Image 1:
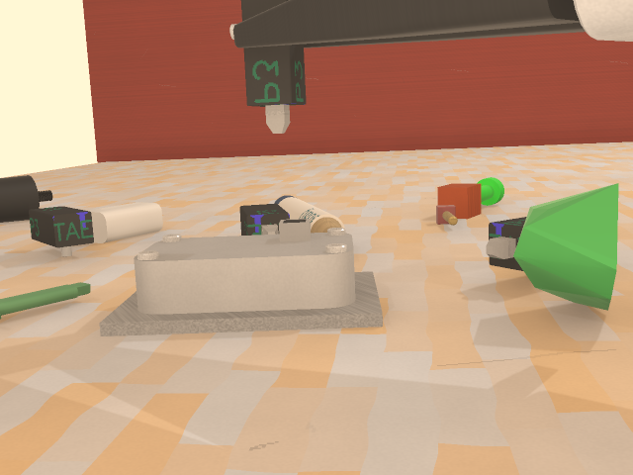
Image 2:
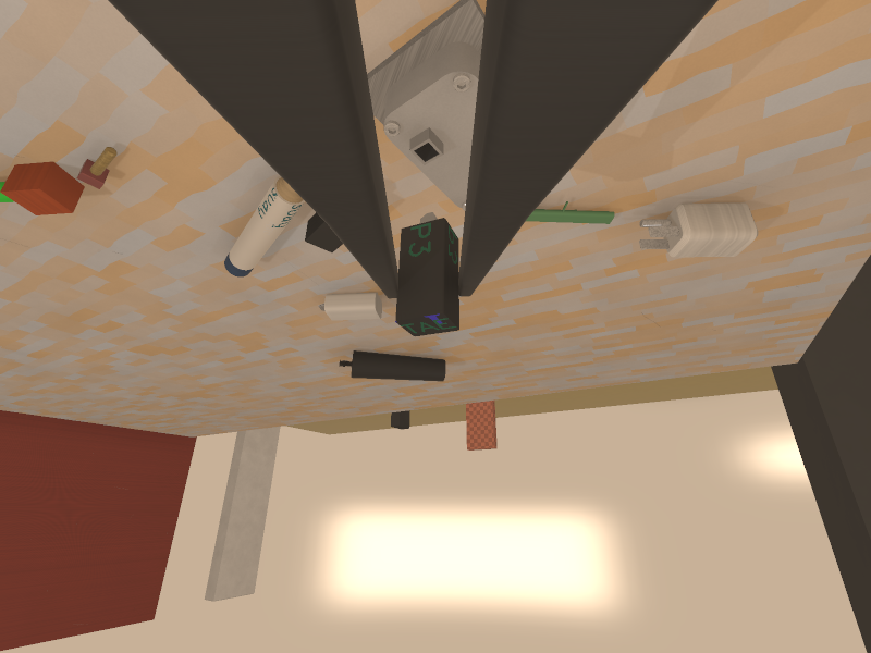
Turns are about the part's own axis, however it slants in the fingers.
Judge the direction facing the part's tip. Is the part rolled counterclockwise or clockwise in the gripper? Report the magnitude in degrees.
Clockwise, 23.4°

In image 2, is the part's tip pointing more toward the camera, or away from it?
Away

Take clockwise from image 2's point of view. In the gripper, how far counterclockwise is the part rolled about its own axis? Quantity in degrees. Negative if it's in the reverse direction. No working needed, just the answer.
23.4

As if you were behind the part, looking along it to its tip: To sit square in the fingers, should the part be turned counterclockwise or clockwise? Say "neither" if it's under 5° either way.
Clockwise
